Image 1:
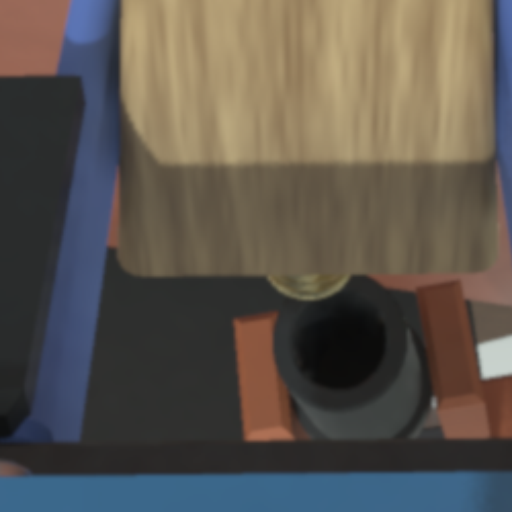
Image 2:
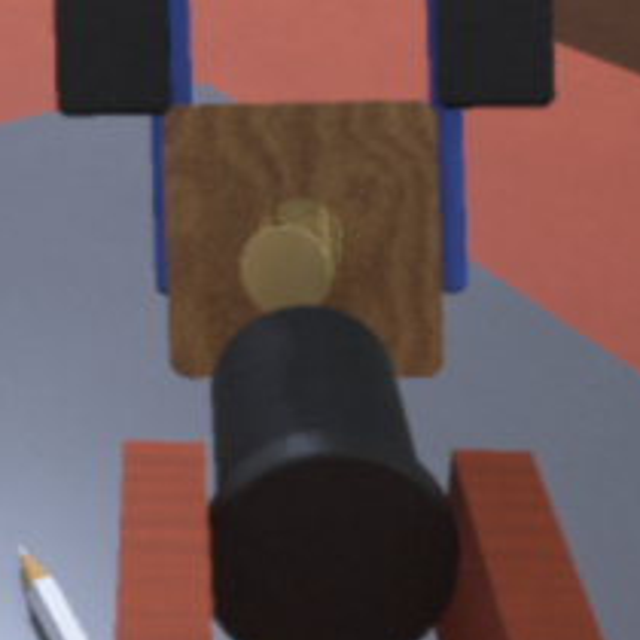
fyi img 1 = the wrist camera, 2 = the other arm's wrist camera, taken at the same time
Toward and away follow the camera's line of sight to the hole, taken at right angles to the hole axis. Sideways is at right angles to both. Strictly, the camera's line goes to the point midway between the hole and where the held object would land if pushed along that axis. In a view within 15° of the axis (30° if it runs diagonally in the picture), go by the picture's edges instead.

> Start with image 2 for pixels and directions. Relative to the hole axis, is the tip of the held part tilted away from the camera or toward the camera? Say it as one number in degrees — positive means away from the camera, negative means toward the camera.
-18
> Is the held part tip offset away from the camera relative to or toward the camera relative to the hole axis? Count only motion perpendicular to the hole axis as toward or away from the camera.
Away
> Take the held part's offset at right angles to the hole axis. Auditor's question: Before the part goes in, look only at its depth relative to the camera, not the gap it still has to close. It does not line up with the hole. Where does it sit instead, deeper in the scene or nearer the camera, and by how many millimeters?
Deeper in the scene, 1.7 mm
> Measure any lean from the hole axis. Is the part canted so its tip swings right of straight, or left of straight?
Left
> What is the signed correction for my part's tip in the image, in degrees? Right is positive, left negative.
7°
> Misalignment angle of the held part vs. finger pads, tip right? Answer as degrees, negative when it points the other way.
0
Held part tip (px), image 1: (308, 259)
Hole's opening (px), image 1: (339, 338)
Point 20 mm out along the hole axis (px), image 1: (315, 292)
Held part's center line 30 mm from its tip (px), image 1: (307, 62)
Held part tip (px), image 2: (285, 271)
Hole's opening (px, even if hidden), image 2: (302, 386)
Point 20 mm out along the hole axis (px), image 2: (286, 283)
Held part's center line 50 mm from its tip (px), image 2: (318, 208)
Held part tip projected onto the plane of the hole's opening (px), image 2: (305, 403)
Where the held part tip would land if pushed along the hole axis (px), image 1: (340, 323)
